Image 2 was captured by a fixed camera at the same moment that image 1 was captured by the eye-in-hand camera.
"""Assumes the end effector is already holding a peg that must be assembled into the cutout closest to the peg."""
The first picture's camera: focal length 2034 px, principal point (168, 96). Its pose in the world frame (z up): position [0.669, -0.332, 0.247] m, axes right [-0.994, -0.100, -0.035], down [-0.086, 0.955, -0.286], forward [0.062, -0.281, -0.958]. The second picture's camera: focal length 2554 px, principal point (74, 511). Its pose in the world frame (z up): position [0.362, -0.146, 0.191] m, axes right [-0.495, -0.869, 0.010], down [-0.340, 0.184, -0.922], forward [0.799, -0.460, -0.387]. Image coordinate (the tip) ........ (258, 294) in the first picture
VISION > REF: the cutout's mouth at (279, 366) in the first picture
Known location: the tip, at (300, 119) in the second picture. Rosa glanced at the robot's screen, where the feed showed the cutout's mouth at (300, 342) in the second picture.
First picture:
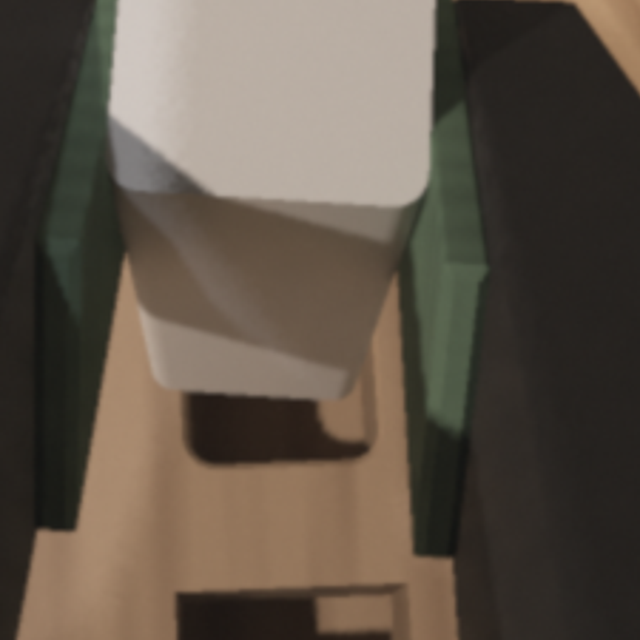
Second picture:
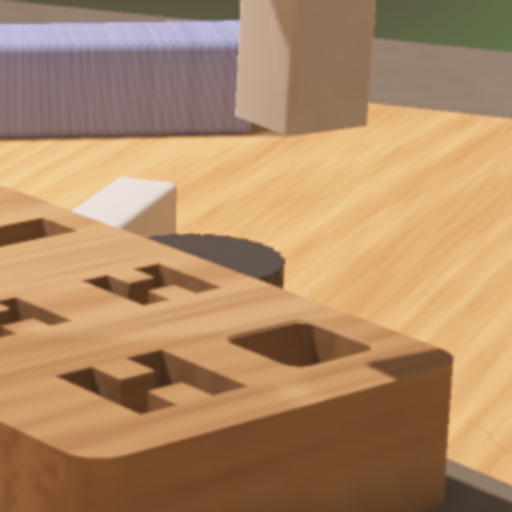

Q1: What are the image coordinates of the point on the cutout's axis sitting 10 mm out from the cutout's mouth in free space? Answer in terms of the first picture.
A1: (281, 347)
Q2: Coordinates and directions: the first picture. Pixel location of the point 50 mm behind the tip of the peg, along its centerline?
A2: (270, 90)
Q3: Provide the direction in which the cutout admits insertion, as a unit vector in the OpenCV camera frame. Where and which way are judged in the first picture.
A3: [0.03, 0.29, 0.96]
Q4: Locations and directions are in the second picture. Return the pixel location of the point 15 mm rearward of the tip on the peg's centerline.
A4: (306, 19)
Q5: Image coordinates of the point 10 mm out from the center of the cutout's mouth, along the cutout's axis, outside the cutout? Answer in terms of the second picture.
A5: (303, 280)
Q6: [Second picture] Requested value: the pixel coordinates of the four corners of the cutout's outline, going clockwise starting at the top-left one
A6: (222, 338), (304, 318), (379, 346), (296, 368)
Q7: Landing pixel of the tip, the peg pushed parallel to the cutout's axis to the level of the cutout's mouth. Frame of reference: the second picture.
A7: (291, 339)
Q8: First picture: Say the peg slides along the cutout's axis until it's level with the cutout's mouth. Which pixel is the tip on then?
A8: (255, 367)
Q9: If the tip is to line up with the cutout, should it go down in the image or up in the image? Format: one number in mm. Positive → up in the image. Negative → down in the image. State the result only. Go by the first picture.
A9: 0
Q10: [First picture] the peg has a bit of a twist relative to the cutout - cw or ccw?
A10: cw
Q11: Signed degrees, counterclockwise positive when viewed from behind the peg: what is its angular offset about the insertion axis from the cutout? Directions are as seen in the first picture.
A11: -6
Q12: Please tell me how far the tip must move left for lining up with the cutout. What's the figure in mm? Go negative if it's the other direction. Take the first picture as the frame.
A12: -2
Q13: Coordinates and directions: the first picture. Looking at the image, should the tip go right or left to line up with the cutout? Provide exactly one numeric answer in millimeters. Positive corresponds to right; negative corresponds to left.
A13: 2
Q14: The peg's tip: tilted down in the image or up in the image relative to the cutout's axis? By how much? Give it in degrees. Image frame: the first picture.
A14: Down, 1°
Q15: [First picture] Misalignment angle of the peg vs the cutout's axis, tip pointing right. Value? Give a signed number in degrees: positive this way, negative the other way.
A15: 0
